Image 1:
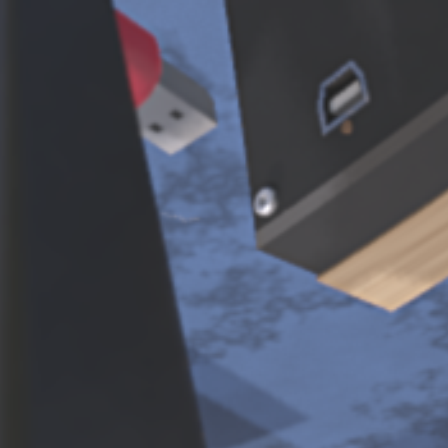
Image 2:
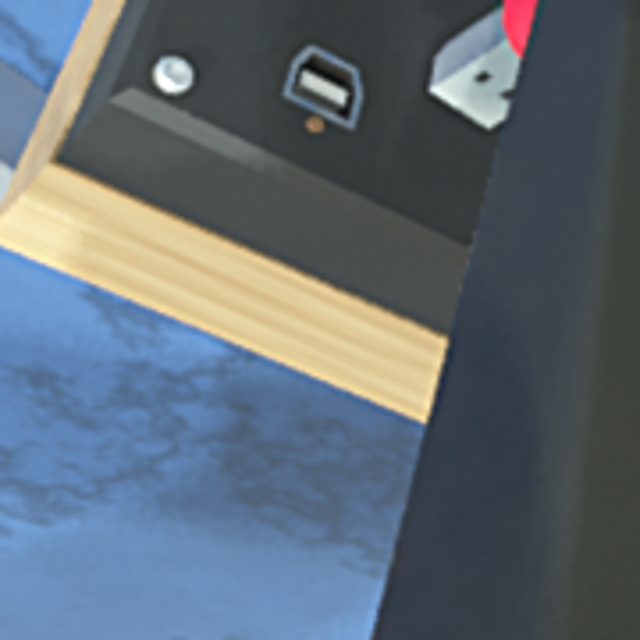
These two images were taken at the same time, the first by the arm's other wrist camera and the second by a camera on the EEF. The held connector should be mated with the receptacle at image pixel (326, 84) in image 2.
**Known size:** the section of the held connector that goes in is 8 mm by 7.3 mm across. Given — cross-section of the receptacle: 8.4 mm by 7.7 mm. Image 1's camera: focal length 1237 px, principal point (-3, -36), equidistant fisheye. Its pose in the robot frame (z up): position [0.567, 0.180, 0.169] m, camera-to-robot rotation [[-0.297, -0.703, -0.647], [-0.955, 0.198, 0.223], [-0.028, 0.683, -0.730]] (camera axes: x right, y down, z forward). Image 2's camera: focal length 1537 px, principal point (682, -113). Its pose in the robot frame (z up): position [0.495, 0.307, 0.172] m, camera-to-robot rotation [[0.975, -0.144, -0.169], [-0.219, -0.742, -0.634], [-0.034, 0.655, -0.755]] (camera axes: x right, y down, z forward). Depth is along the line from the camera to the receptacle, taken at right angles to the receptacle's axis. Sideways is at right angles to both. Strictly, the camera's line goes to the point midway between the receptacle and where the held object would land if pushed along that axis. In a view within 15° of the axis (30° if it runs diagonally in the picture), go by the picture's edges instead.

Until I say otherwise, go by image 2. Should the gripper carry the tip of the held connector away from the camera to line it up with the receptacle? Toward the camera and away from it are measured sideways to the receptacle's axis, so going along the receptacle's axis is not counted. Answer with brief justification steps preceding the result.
Image 2: tip at (462, 83), receptacle at (326, 84)
Image 1: tip at (192, 119), receptacle at (341, 94)
Let g be the gap along the axis, d the offset away from image 2's camera, and s the offset downward in image 2
s ≈ 10.8 mm
In image 2 it looks 9.6 mm out along the axis: 0.69 g + 0.72 d - 0.03 s = 9.6
In image 1 it looks 12.1 mm across the axis (down is positive): -0.87 d - 0.49 s = 12.1
Solving: g = 35.2 mm, d = -20.0 mm
So: yes
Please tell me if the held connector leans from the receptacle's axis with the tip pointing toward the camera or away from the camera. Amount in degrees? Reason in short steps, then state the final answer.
Tip at (462, 83)
10 mm back along its center line: (528, 40)
If it were straight, that would be at (516, 33)
The difference has a component of 4.1 px away from the camera
At about 6.42 px/mm, that's 4.1 / 6.42 = 0.6 mm
Its rear end leans asin(0.6 / 10) = 3° that way, so its tip points toward the camera
So: toward, 3°
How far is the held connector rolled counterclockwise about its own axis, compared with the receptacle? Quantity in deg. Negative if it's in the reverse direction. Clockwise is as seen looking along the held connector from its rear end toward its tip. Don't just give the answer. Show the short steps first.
Across its tip, its midline runs from (433, 64) to (490, 101)
Matched to the receptacle, that would run from (433, 63) to (490, 102)
So it's rolled about 1° counterclockwise
So: 1
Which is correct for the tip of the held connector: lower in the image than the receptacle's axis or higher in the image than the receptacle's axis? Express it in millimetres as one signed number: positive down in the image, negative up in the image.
10.8
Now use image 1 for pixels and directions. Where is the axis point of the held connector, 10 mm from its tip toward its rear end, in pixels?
(141, 84)
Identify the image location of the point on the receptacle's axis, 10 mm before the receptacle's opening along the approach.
(297, 70)
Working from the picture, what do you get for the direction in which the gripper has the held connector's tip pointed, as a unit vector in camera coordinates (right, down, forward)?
[0.74, 0.51, 0.44]
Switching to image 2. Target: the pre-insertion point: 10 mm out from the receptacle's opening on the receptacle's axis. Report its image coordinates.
(366, 43)
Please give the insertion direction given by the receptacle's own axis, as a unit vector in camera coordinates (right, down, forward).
[-0.62, 0.58, 0.53]
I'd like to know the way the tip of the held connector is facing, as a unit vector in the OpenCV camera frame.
[-0.73, 0.50, 0.46]
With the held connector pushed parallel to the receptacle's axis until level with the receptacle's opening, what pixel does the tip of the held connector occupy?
(297, 236)
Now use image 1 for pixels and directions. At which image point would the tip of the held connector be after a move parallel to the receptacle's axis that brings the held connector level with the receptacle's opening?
(372, 205)
